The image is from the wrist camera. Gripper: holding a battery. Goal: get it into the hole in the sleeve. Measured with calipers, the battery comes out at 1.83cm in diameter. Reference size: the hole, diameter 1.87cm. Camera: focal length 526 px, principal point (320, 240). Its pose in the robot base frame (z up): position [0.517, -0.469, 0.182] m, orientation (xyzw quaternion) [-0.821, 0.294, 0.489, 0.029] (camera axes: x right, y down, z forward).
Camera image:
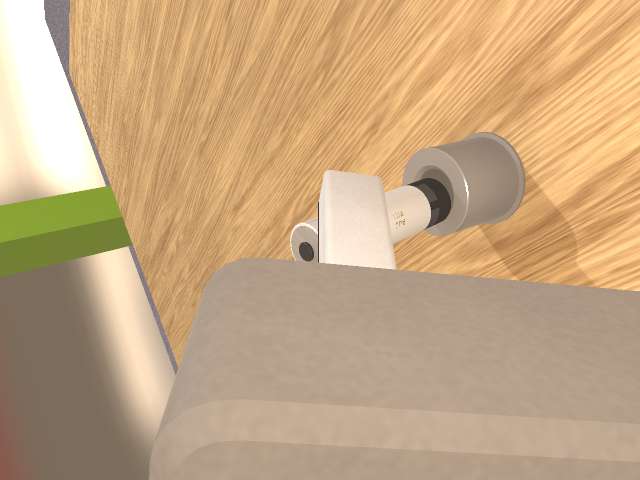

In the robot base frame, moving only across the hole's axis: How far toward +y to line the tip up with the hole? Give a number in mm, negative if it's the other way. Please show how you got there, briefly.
Move toward the bottom of the picture ≈ -2.9 mm, along [-0.42, -0.91, 0.00]
Move away from the viewer ≈ 1.8 mm, along [-0.91, 0.42, 0.00]
y: -2.9 × -0.91 + 1.8 × 0.42 = 3.4 mm
=> 3.4
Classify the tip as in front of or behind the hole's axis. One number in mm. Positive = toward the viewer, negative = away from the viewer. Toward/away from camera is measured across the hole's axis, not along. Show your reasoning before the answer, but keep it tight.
Tip at (431, 200), hole at (432, 192)
Gap along the axis ≈ 3.2 mm
Pushed straight in, it lands at (437, 198)
Its miss has a component of 3.2 px toward the viewer
Scale that way ≈ 1.82 px/mm
Offset = 3.2 / 1.82 = 1.8 mm
=> 1.8
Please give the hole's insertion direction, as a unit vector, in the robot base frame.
[0.00, 0.00, -1.00]
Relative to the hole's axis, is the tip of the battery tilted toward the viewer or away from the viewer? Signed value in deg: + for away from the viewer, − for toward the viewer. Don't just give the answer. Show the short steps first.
If it were straight, the battery would be seen about 46° from end-on
It's seen about 39° from end-on
Its rear end leans 46 - 39 = 7° toward the viewer, so its tip points away from the viewer
=> 7
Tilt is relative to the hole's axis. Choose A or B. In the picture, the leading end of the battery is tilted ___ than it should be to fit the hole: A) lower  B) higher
B
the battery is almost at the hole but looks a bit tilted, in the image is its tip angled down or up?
its tip is angled up.
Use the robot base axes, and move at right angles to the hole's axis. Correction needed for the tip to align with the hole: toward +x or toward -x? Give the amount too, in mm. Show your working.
Move toward the bottom of the picture ≈ -2.9 mm, along [-0.42, -0.91, 0.00]
Move away from the viewer ≈ 1.8 mm, along [-0.91, 0.42, 0.00]
x: -2.9 × -0.42 + 1.8 × -0.91 = -0.4 mm
=> -x, 0.4 mm
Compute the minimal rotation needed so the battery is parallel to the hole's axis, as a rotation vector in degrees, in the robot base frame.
[-7, -4, 0]
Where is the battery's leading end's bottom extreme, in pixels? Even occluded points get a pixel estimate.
(438, 222)
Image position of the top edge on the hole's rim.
(426, 170)
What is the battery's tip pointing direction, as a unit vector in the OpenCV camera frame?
[0.73, -0.29, 0.61]
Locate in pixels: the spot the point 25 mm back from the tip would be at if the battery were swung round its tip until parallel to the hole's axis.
(383, 214)
